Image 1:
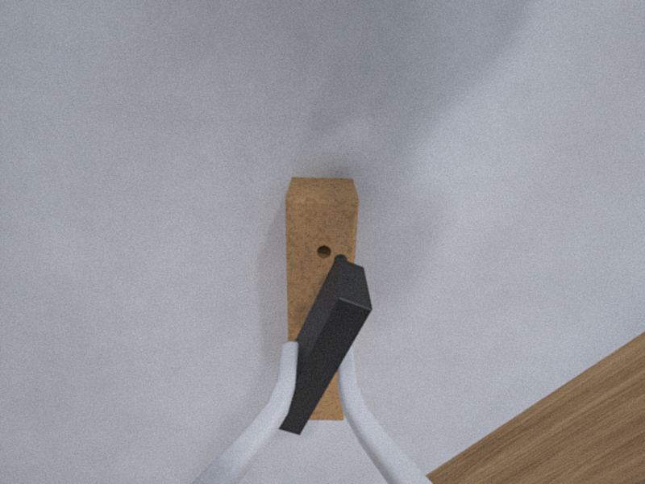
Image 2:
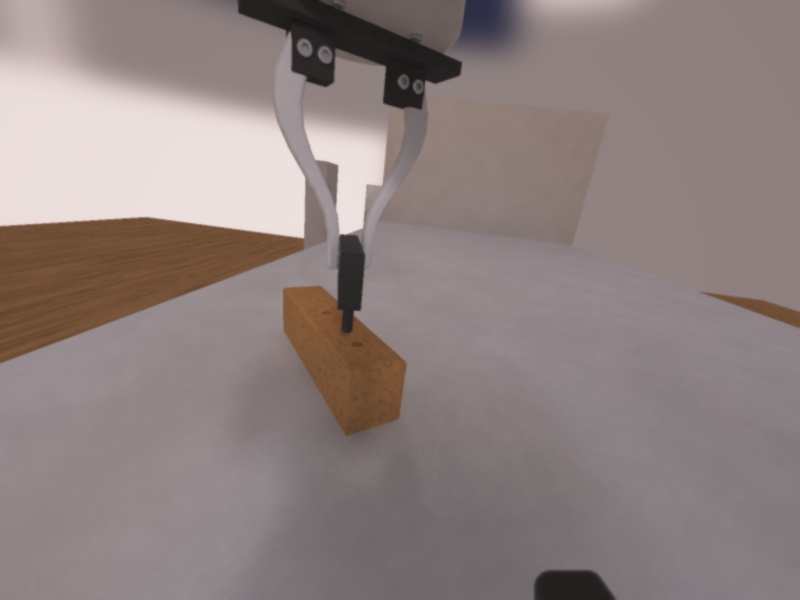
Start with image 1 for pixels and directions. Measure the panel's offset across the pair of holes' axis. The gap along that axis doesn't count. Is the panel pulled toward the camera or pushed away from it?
pulled
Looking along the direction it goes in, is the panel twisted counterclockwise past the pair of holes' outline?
No.
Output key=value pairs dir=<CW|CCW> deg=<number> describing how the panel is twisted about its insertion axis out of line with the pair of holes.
dir=CW deg=21
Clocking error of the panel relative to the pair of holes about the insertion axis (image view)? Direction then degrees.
CW 21 deg
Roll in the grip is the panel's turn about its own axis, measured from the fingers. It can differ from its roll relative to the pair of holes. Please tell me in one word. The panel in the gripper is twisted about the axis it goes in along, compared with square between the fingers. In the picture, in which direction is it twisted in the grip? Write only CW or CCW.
CW
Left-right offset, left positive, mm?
1.5 mm
